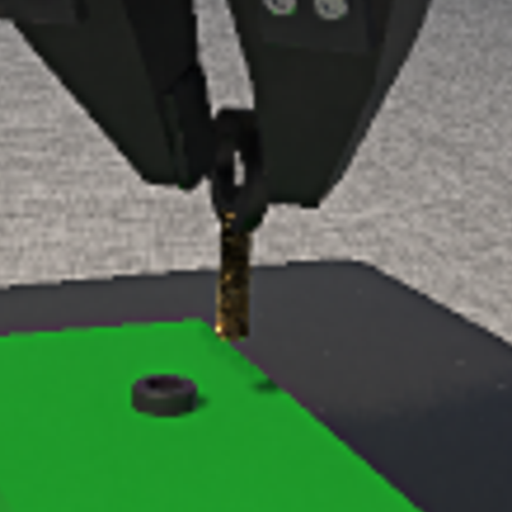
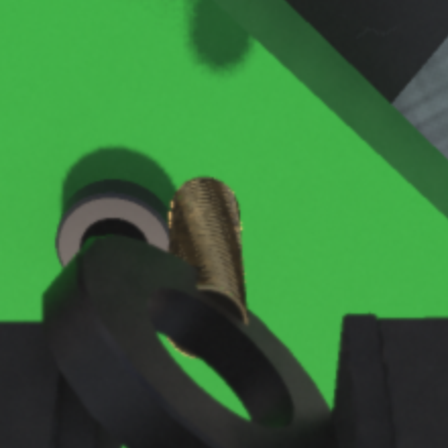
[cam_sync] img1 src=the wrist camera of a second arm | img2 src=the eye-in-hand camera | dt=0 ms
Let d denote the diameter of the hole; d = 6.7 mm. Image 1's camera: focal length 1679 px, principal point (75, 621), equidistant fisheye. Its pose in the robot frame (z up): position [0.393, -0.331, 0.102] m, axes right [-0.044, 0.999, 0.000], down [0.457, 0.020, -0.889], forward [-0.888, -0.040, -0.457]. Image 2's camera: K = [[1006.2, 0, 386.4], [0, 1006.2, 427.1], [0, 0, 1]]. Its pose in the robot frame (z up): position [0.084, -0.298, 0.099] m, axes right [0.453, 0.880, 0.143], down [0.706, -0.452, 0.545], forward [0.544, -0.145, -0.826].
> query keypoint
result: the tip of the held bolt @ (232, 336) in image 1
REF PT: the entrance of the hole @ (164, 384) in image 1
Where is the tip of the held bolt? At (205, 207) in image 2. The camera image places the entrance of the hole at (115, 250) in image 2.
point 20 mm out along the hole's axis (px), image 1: (167, 273)
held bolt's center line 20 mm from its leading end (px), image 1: (236, 224)
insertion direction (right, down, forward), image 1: [0.00, 0.89, 0.46]
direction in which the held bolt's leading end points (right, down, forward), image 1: [-0.01, 0.89, 0.46]
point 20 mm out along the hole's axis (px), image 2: (95, 348)
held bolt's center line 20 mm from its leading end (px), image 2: (205, 308)
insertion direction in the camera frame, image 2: [-0.14, -0.55, 0.83]
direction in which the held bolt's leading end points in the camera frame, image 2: [-0.15, -0.54, 0.83]
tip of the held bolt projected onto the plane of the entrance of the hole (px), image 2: (205, 175)
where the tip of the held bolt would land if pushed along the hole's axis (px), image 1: (230, 381)
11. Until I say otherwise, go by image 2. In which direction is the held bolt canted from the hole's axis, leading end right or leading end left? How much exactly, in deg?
0°
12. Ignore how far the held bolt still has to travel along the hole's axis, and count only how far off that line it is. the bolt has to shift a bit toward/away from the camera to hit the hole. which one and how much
away, 9 mm
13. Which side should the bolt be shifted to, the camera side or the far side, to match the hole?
The far side, 9 mm.
